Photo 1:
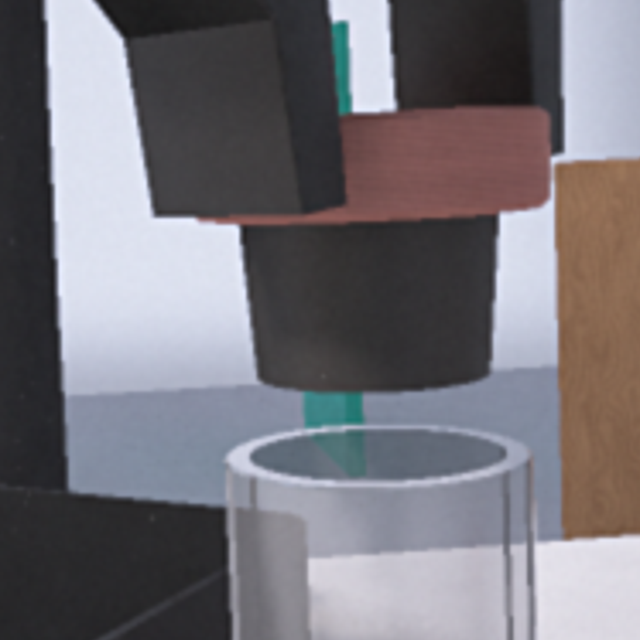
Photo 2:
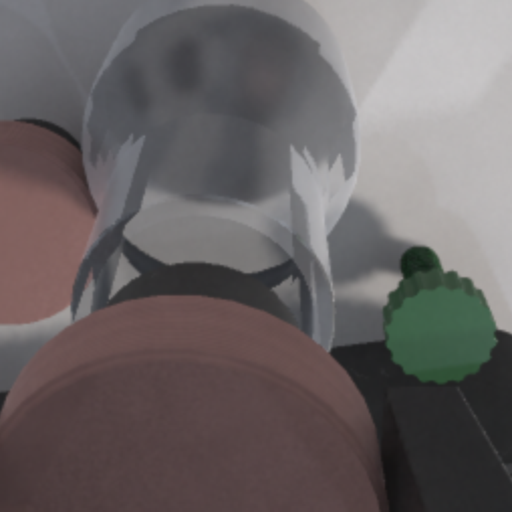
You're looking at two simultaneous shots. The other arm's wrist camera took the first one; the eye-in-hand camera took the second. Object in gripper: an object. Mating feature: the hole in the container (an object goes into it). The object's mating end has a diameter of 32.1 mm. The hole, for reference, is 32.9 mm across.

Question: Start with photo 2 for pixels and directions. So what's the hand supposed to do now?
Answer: It's lined up and straight, so guide it straight in.
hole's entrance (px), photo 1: (376, 452)
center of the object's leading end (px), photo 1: (372, 373)
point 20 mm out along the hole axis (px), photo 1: (370, 299)
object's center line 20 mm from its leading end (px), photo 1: (367, 218)
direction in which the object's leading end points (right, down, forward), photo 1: [0.05, 0.99, 0.09]
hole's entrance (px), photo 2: (201, 318)
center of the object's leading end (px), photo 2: (197, 359)
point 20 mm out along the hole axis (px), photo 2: (192, 403)
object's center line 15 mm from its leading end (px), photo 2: (190, 430)
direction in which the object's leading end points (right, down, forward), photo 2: [0.06, -0.27, 0.96]
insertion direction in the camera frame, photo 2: [0.06, -0.27, 0.96]
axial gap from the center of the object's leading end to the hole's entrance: 10 mm
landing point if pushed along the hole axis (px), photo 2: (202, 318)
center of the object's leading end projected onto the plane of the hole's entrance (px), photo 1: (375, 452)
